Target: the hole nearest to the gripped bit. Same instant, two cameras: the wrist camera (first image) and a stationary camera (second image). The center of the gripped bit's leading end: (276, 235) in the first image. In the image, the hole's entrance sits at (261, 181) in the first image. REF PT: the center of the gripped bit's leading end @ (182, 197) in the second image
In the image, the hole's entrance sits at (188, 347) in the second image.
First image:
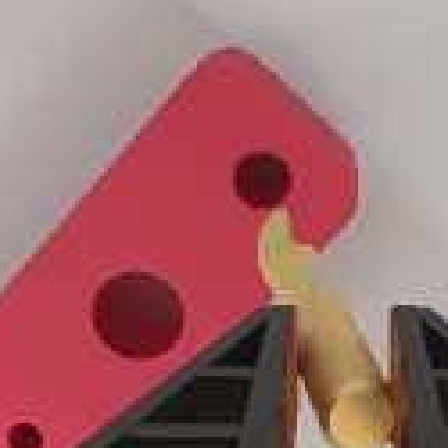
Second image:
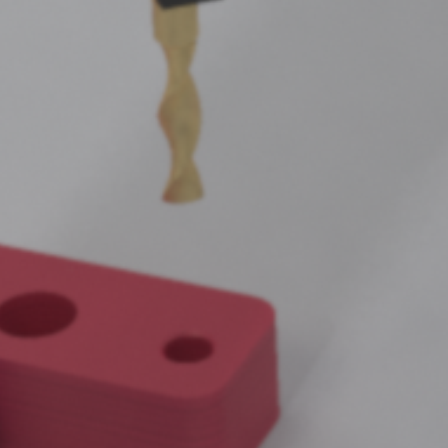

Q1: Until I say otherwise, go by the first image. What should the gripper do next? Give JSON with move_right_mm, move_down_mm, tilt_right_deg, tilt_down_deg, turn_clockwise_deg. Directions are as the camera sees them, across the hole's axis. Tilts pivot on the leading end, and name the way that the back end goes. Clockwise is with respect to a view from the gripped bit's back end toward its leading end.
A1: {"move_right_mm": -5.2, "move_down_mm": -0.3, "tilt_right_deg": -10, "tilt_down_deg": -1, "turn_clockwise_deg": 0}
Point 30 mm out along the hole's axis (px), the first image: (251, 216)
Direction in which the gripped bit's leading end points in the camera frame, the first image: [-0.11, -0.37, 0.92]
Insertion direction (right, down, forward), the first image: [0.07, -0.35, 0.93]
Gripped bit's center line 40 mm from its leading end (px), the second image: (176, 47)
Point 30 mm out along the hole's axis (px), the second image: (180, 233)
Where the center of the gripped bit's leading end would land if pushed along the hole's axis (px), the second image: (193, 359)
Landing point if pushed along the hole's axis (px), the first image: (287, 183)
